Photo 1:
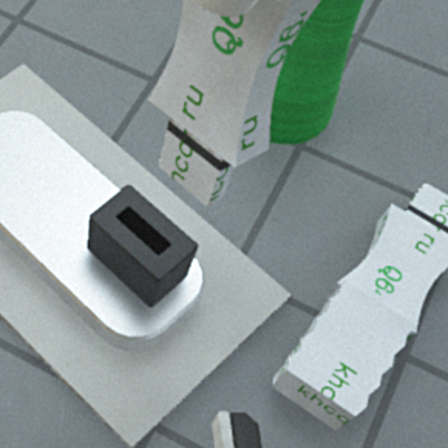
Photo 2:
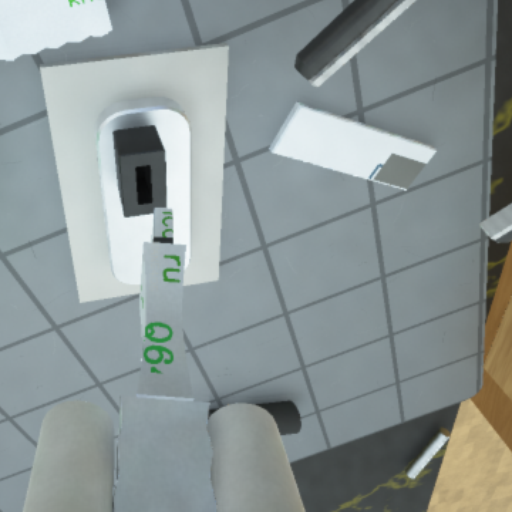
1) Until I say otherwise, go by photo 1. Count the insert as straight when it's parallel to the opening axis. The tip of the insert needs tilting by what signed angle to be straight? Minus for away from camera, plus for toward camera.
-14°
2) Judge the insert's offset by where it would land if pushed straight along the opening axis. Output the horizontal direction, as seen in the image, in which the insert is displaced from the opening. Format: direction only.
right
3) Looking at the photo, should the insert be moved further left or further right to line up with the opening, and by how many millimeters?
Further left, 7.1 mm
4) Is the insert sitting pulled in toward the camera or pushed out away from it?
Pulled in toward the camera, 4.1 mm.
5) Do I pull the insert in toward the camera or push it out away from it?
Push it out away from the camera, 4.1 mm.
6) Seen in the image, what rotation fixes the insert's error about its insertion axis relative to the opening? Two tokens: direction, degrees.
anticlockwise 5
